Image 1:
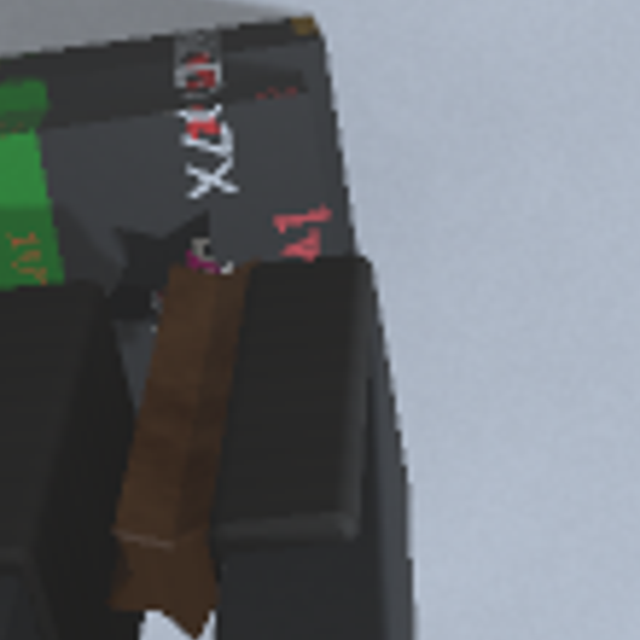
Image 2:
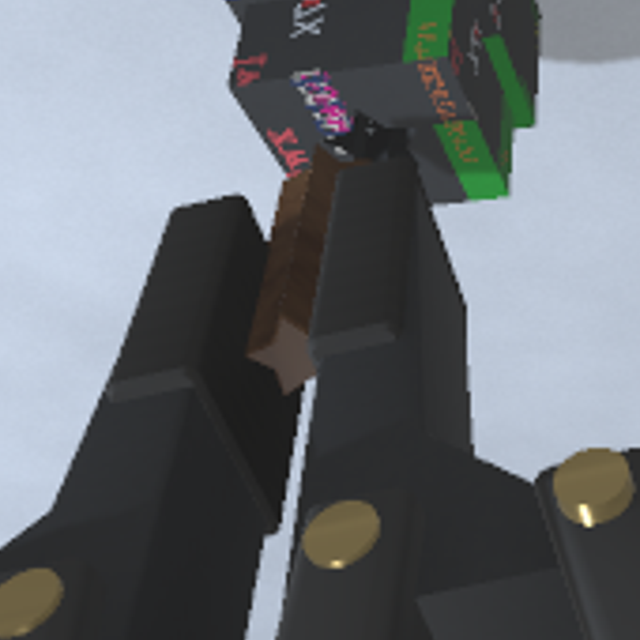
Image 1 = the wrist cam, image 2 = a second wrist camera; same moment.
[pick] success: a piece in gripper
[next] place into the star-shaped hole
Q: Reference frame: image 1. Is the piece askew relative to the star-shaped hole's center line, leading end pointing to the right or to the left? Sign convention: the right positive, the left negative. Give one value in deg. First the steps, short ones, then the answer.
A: Leading end at [227, 306]
20 mm back along its center line: [194, 501]
If it were straight, that would be at [229, 394]
The difference has a component of 41.7 px to the left
At about 18.16 px/mm, that's 41.7 / 18.16 = 2.3 mm
Its tail end leans asin(2.3 / 20) = 7° that way, so its leading end points to the right
=> +7

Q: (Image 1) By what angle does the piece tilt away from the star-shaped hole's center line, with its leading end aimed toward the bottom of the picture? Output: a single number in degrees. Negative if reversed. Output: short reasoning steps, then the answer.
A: Leading end at [227, 306]
20 mm back along its center line: [194, 501]
If it were straight, that would be at [229, 394]
The difference has a component of 111.7 px toward the bottom of the picture
At about 16.86 px/mm, that's 111.7 / 16.86 = 6.6 mm
Its tail end leans asin(6.6 / 20) = 19° that way, so its leading end points toward the top of the picture
=> -19

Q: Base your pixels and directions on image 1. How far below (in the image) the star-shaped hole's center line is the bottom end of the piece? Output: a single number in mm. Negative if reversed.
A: +0.7
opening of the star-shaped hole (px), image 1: [169, 282]
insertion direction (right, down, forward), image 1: [-0.21, -0.23, 0.95]
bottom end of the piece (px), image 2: [332, 181]
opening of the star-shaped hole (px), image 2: [376, 144]
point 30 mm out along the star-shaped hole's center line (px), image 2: [337, 408]
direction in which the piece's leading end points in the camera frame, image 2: [-0.09, -0.55, 0.83]
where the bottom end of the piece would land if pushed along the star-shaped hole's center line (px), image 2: [338, 142]
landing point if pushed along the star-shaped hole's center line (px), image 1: [226, 289]
